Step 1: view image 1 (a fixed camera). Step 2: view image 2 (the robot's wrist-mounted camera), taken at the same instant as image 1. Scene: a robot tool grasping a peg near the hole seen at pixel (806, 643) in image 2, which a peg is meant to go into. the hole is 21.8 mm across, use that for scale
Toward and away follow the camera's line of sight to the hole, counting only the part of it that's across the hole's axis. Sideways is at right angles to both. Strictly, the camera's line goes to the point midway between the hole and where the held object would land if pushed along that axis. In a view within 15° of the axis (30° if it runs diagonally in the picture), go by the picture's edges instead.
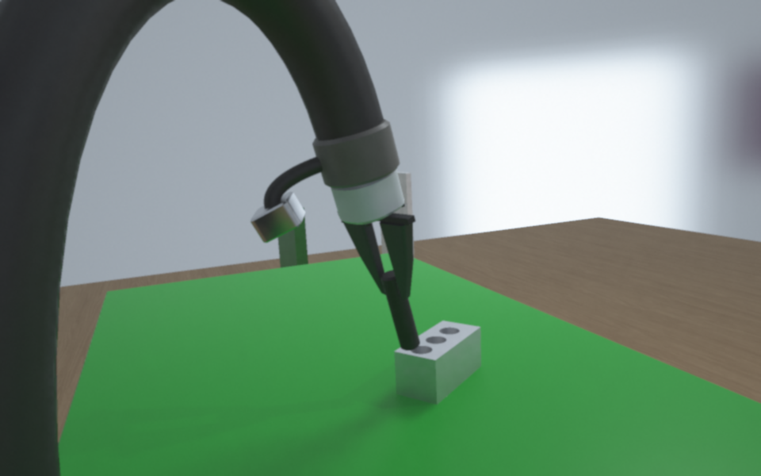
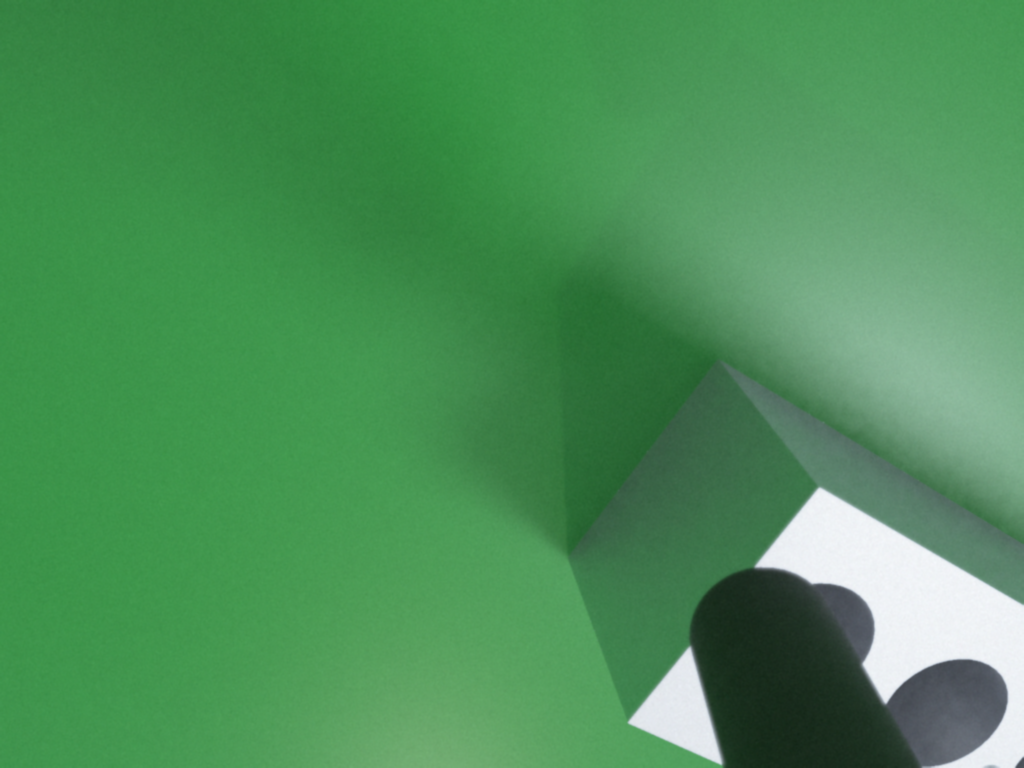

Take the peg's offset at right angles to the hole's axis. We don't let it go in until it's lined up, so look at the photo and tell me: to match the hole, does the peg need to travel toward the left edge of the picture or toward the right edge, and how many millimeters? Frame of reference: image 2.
Toward the right edge, 4.6 mm
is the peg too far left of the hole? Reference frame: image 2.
yes
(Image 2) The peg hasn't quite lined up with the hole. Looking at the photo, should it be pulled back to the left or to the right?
It should be pulled back to the right.
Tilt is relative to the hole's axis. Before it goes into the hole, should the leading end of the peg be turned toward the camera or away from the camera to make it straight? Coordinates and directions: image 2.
toward
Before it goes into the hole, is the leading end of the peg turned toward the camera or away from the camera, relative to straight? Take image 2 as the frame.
away
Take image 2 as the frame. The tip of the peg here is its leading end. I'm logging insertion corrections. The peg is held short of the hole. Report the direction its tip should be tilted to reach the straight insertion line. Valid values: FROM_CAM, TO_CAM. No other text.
TO_CAM
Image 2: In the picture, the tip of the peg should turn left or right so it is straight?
left
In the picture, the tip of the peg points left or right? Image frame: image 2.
right
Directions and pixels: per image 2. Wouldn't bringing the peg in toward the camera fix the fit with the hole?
No
